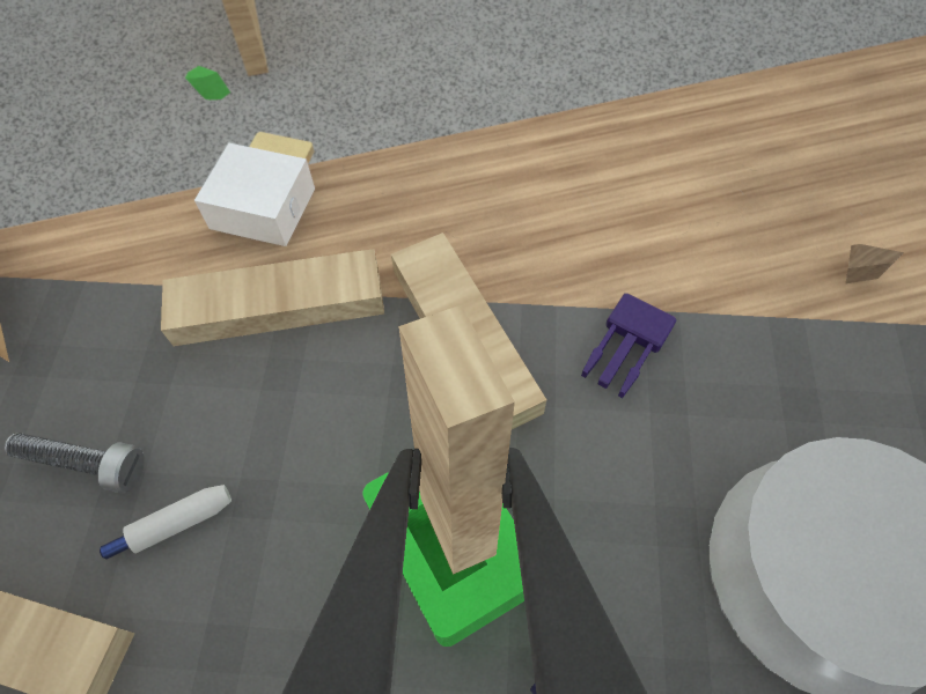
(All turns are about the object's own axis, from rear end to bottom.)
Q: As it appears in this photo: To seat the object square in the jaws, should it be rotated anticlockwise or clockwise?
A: clockwise

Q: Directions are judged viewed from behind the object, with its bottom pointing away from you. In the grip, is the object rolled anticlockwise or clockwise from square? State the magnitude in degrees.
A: anticlockwise, 23 degrees

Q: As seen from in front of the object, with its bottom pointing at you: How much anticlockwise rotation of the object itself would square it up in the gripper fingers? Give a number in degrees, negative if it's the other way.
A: 23

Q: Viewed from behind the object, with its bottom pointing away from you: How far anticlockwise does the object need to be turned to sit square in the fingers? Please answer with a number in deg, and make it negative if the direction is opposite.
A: -23
